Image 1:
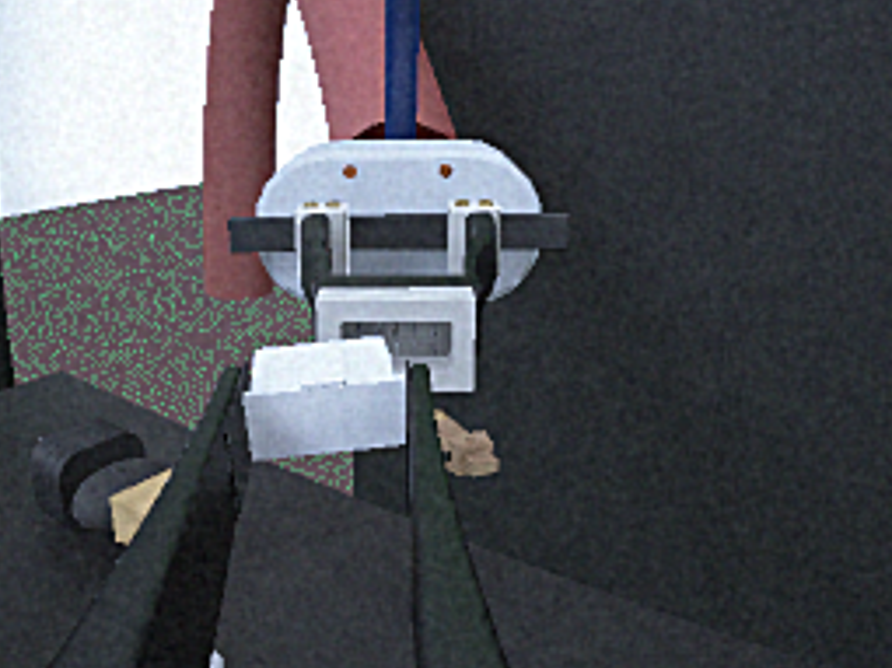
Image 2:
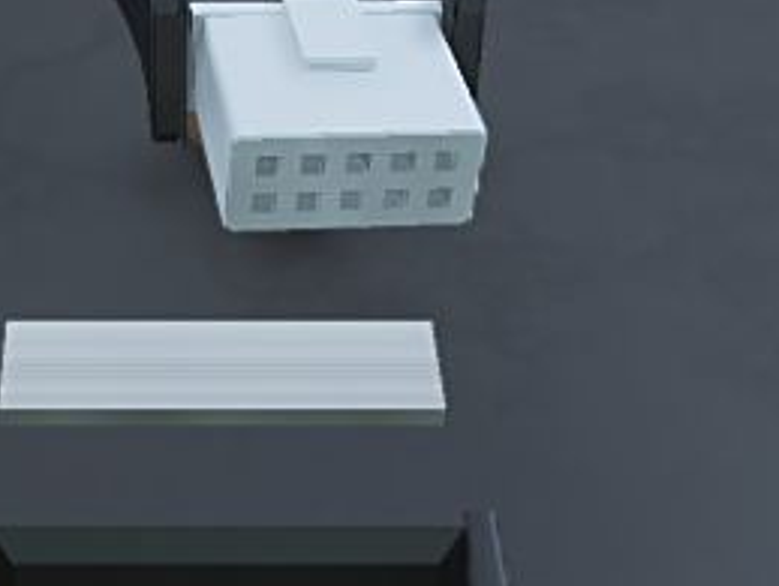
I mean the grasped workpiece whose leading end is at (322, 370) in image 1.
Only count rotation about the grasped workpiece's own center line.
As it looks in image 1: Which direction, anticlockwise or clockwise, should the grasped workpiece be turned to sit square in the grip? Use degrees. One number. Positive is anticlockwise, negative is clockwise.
-3
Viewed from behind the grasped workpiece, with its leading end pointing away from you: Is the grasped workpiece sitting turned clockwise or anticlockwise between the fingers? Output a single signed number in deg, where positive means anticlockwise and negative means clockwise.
3
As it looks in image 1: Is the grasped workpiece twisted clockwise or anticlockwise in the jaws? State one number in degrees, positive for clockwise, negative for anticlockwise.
-3
